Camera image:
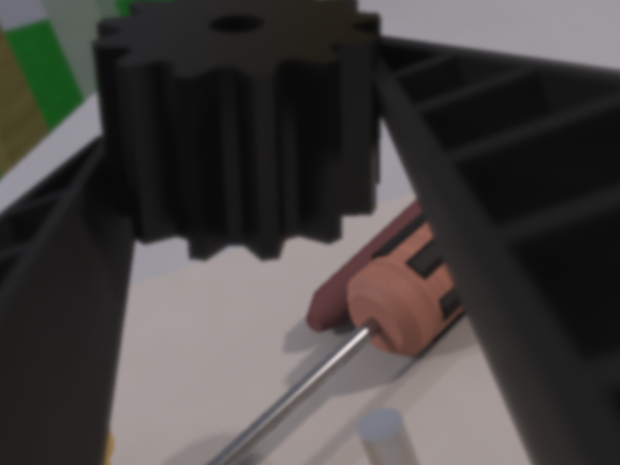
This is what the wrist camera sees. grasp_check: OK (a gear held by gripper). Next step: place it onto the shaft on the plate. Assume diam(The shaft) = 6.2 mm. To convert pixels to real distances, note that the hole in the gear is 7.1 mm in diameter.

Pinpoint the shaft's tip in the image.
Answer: [379, 423]

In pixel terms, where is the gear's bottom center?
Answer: [245, 188]

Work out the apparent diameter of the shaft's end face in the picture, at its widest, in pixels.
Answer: 48

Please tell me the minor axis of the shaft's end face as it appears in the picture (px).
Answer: 31

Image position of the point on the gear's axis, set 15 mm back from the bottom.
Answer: [239, 85]

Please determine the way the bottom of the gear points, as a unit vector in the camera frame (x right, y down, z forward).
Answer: [0.04, 0.93, 0.37]

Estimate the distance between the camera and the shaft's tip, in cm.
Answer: 13.4 cm

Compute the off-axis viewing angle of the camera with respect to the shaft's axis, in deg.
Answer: 53

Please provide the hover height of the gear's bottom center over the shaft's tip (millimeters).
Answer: 31

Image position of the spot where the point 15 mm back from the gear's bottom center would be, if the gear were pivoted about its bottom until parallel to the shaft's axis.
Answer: [205, 88]

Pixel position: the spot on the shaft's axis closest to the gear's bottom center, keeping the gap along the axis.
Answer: [299, 217]

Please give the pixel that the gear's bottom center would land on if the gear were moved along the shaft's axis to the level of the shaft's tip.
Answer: [321, 376]

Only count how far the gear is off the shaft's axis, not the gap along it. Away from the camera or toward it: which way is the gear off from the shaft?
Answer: away

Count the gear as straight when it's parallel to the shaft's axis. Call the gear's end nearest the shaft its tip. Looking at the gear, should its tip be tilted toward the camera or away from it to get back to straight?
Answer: toward

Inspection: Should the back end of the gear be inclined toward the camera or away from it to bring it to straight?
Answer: The back end should be inclined 7° away from the camera.

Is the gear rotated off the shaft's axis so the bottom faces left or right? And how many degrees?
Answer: 17 degrees left

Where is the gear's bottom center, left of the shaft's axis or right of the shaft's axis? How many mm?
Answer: 5 mm left
